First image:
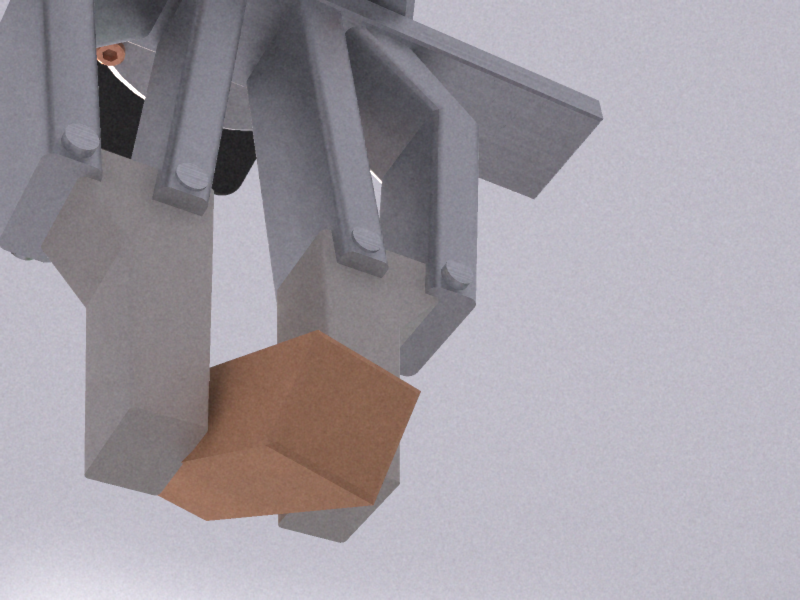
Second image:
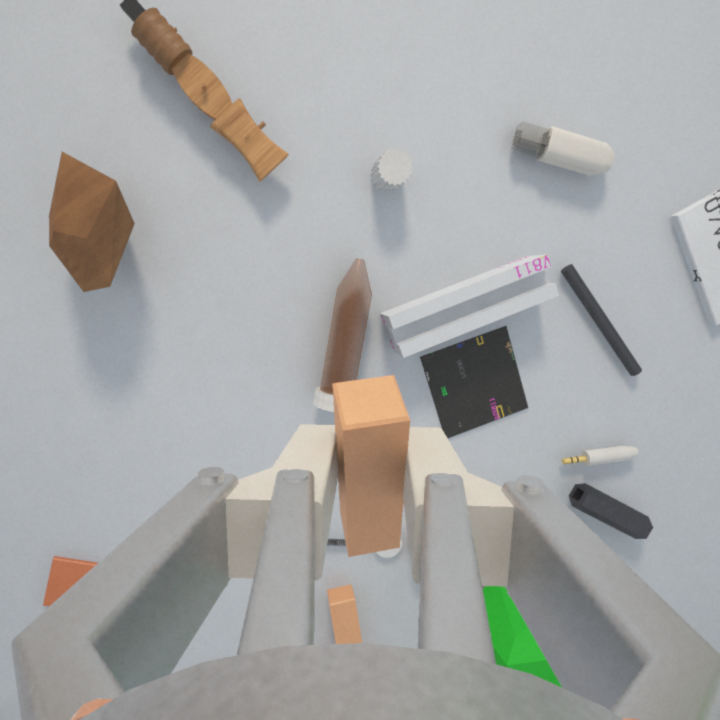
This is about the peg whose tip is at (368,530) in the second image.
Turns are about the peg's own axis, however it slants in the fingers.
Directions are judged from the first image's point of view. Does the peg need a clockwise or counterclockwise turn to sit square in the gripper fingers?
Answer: counterclockwise

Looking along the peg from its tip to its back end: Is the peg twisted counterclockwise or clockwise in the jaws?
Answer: clockwise

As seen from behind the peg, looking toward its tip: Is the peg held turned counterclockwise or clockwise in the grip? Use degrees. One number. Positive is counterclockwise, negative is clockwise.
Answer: +13

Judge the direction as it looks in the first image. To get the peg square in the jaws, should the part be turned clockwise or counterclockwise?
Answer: counterclockwise
